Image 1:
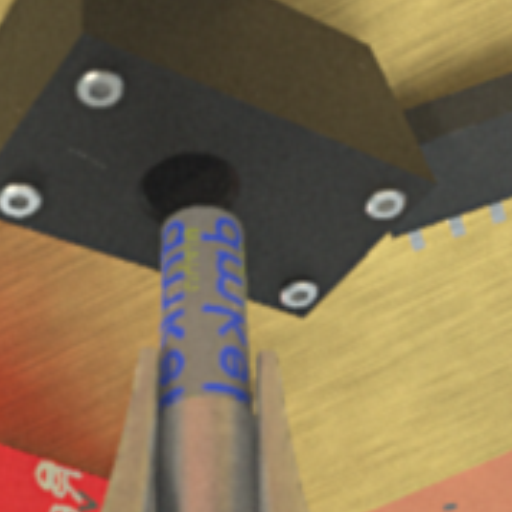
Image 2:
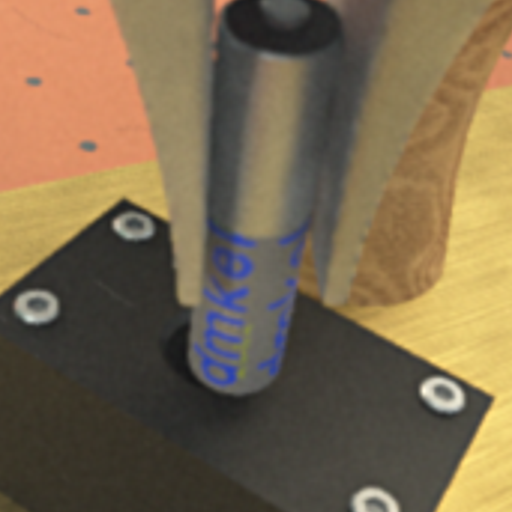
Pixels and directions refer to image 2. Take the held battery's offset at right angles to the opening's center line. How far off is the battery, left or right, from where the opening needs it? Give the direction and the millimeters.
2.5 mm right
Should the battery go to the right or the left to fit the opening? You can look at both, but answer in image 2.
It should go to the left.
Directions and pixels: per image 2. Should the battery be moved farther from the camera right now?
Yes
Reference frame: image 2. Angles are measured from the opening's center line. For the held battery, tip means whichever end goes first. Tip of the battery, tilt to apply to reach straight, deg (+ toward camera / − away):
6°
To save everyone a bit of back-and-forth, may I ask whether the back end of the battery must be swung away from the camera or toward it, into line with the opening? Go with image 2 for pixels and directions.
Away
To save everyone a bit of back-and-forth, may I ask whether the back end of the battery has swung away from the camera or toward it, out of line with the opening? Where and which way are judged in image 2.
Toward
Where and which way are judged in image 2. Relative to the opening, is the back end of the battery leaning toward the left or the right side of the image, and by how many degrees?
Toward the left side, 5 degrees
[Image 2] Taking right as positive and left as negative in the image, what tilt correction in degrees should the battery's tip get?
-5°
